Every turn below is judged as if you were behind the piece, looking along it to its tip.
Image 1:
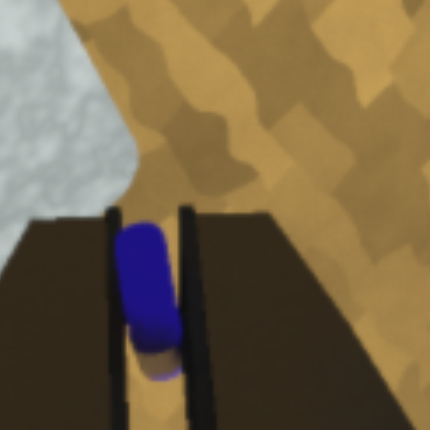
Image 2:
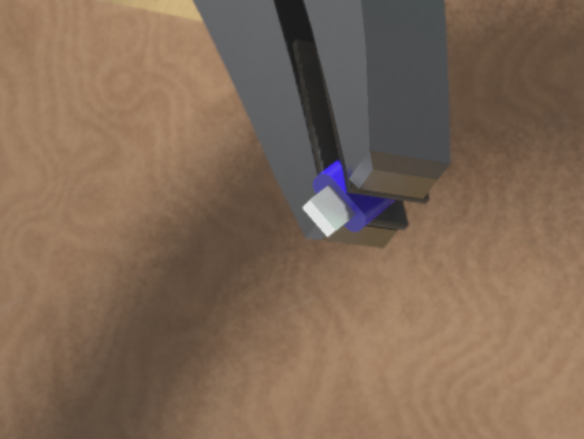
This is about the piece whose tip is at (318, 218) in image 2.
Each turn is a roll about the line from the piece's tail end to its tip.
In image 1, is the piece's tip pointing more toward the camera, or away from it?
away
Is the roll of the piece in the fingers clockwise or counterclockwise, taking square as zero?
counterclockwise
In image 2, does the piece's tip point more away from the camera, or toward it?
toward
